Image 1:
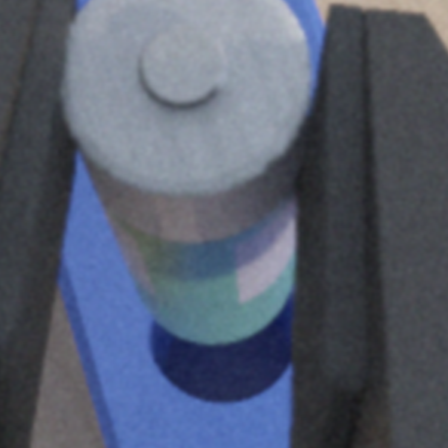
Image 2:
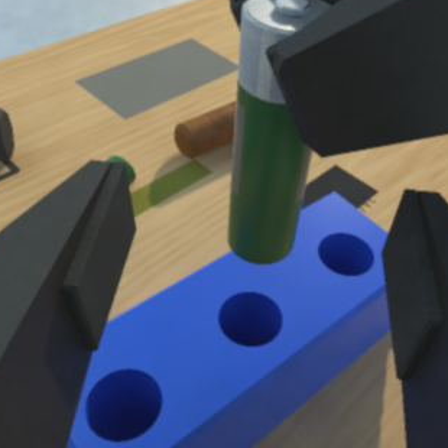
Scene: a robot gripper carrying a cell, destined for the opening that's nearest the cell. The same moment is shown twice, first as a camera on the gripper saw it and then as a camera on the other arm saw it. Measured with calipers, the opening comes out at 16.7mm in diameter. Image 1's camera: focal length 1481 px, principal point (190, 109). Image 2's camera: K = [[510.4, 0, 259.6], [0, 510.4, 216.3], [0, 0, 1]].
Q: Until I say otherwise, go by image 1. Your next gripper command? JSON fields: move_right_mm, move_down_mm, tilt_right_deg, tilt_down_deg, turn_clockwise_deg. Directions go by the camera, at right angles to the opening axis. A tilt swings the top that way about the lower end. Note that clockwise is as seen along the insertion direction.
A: {"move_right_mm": 0.0, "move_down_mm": 0.2, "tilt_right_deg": 0, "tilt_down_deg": 0, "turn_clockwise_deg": 0}
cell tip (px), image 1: (213, 263)
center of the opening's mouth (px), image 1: (223, 326)
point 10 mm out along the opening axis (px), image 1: (220, 308)
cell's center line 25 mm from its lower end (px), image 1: (201, 189)
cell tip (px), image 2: (260, 240)
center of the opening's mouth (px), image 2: (250, 318)
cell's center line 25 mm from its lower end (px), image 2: (272, 147)
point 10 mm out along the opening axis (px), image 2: (253, 295)
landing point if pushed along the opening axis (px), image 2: (250, 318)
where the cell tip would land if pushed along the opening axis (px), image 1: (222, 324)
